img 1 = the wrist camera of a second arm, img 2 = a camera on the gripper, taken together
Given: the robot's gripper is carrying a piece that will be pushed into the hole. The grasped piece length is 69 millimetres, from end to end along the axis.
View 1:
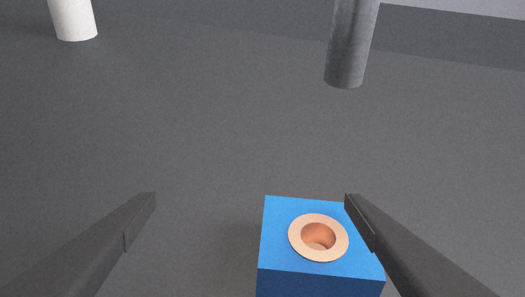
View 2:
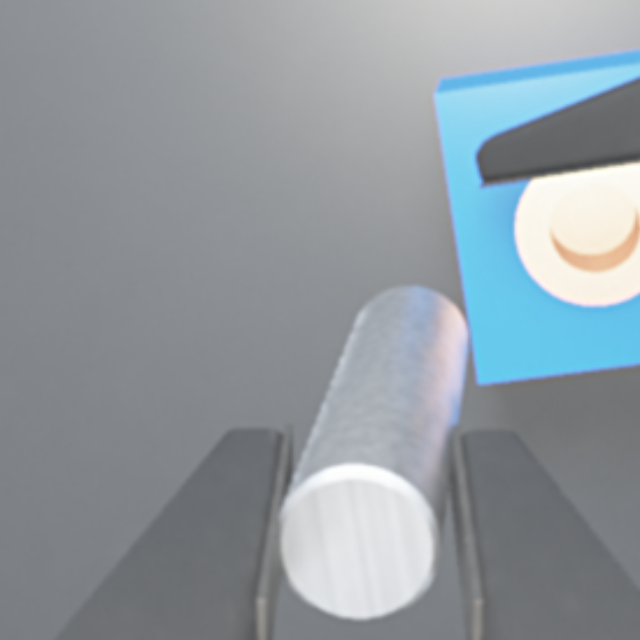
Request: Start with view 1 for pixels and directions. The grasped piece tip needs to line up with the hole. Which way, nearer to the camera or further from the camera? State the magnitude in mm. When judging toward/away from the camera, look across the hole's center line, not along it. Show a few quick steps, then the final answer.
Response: View 1: tip at [342, 81], hole at [318, 235]
View 2: tip at [410, 340], hole at [595, 228]
Let g be the gap along the axis, d the offset away from view 1's camera, and s the offset to the right in view 1
s ≈ -3.5 mm
In view 1 it looks 64.1 mm out along the axis: 0.66 g + 0.75 d + 0.01 s = 64.1
In view 2 it looks -28.5 mm across the axis (right is positive): -0.96 d + 0.29 s = -28.5
Solving: g = 64.6 mm, d = 28.6 mm
Final answer: 28.6 mm nearer
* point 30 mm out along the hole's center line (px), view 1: [328, 188]
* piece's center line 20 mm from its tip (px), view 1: [351, 34]
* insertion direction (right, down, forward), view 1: [-0.05, 0.80, 0.59]
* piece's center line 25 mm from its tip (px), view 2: [395, 399]
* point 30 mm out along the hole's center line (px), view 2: [605, 268]
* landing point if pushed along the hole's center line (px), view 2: [433, 239]
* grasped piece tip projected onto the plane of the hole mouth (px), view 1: [319, 193]
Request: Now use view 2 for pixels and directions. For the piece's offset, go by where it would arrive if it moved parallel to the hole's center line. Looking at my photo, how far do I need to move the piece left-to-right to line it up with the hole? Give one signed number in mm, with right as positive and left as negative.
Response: +28.9 mm
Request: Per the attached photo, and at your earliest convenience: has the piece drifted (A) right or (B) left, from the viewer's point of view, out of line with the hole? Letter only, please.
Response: B
